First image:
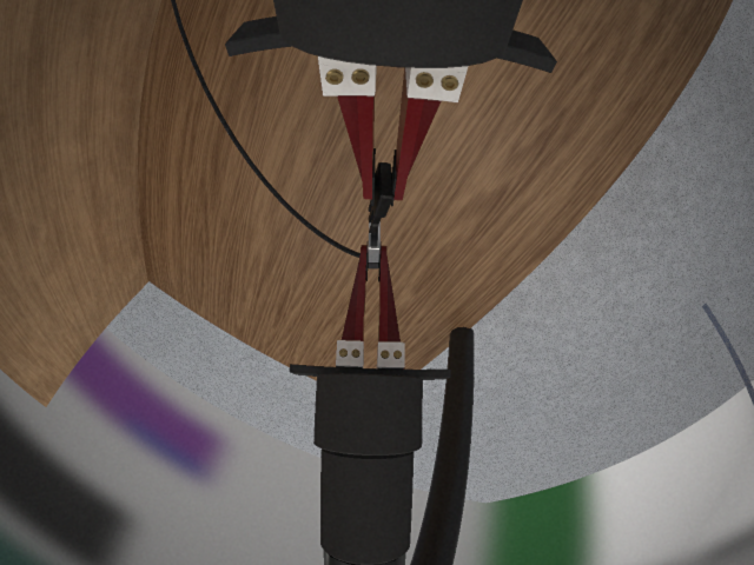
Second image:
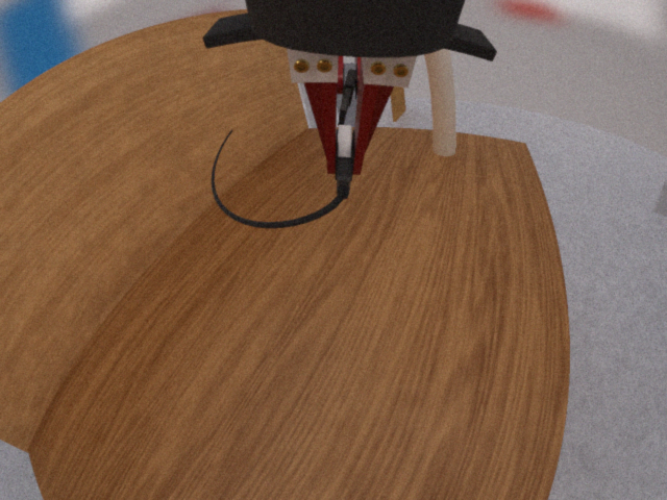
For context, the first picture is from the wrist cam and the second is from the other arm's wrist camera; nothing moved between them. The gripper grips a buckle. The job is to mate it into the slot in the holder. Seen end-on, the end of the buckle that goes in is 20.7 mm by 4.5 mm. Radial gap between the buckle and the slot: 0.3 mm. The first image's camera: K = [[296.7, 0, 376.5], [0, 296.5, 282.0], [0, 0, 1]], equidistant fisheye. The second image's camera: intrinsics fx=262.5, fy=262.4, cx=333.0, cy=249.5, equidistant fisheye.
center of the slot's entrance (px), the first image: (374, 232)
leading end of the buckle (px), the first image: (371, 220)
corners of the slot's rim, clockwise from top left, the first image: (371, 219), (378, 220), (377, 246), (370, 246)
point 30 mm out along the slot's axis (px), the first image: (375, 210)
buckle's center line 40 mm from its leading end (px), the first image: (383, 185)
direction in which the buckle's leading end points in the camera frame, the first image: [-0.18, 0.31, 0.93]
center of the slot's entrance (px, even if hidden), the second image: (344, 136)
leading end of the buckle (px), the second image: (341, 118)
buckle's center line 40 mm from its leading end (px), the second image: (350, 84)
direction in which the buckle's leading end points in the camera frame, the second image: [-0.19, 0.96, -0.23]
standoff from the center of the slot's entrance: 16.7 mm
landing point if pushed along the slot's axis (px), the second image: (341, 136)
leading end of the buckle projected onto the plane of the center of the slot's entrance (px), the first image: (371, 232)

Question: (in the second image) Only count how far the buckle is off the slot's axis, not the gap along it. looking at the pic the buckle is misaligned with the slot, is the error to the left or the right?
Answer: to the left

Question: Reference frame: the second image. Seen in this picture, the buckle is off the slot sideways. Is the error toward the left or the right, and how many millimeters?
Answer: Toward the left, 2.1 mm

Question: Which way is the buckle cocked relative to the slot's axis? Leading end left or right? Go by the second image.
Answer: left

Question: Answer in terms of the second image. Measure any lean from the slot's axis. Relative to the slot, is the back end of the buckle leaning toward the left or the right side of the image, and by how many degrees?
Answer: Toward the right side, 9 degrees

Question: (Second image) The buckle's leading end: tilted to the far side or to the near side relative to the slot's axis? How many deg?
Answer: 0°
